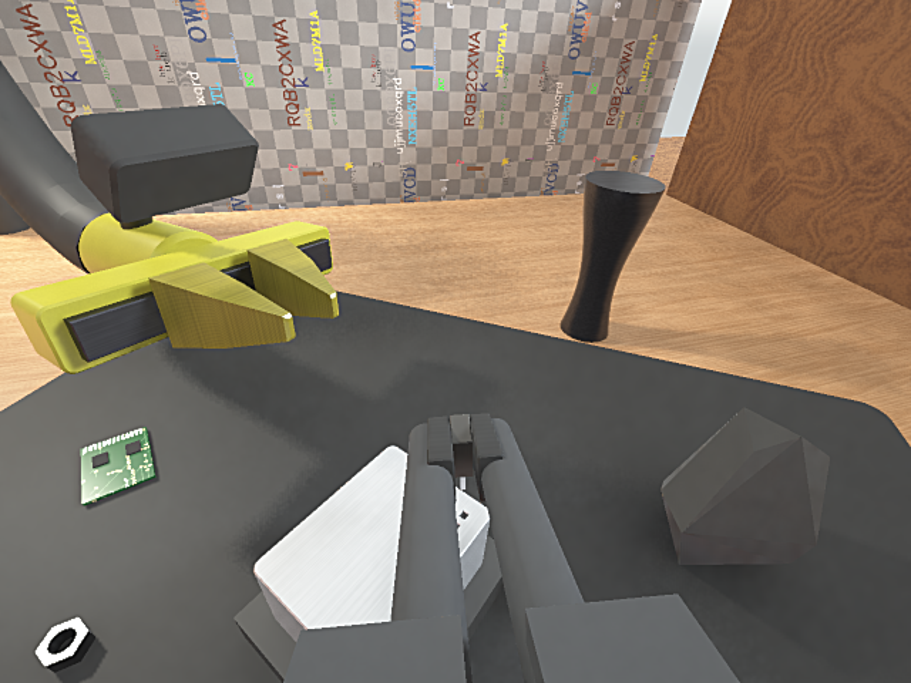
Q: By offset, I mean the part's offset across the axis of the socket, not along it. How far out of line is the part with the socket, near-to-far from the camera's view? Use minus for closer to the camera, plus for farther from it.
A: +6 mm
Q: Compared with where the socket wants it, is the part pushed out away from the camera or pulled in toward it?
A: Pushed out
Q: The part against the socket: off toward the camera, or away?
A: away
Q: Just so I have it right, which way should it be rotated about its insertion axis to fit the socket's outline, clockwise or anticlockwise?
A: Clockwise
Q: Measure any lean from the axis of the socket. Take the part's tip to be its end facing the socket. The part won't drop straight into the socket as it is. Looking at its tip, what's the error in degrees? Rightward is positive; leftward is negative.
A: +4°
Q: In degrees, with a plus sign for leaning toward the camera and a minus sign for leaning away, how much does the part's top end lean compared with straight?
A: +2°
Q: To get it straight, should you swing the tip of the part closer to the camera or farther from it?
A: closer
